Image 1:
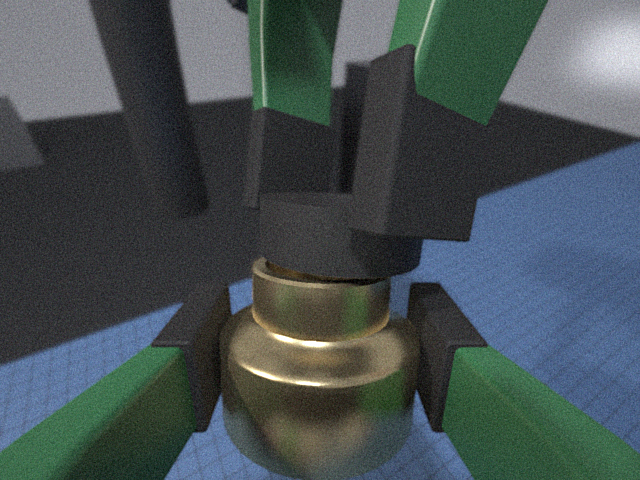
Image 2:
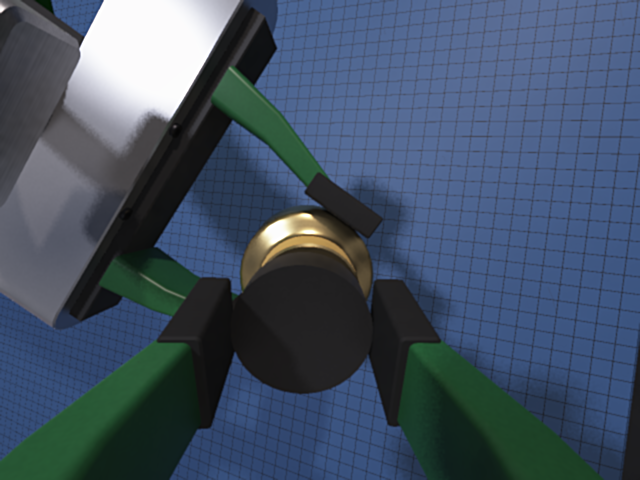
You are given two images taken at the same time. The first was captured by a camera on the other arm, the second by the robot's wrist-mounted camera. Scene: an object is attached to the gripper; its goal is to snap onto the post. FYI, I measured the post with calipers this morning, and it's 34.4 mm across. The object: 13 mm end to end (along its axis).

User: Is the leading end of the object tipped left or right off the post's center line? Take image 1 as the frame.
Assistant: Left
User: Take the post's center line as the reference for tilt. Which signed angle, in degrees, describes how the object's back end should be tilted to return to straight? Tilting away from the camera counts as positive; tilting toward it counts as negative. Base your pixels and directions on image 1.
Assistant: +2.1°
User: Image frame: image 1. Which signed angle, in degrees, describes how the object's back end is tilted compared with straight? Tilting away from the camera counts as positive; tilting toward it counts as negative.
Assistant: -2.1°
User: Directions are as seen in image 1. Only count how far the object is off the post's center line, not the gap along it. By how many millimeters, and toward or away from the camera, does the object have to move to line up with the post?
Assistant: 1.7 mm toward the camera.
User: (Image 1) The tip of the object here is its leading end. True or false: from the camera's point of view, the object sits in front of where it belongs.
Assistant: False
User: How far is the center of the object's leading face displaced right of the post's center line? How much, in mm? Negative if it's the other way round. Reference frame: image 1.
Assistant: 4.1
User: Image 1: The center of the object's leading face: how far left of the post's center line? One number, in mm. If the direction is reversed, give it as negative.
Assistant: -4.1
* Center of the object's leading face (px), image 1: [338, 252]
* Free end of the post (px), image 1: [322, 263]
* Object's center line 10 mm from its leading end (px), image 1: [341, 213]
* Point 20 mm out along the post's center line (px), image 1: [324, 181]
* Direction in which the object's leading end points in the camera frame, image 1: [-0.06, 0.97, 0.24]
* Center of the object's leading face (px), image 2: [304, 311]
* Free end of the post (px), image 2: [307, 296]
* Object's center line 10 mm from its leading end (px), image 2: [302, 327]
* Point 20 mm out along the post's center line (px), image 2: [308, 326]
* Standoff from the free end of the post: 2.4 mm
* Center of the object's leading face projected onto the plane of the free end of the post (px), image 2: [304, 308]
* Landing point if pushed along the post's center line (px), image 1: [338, 262]
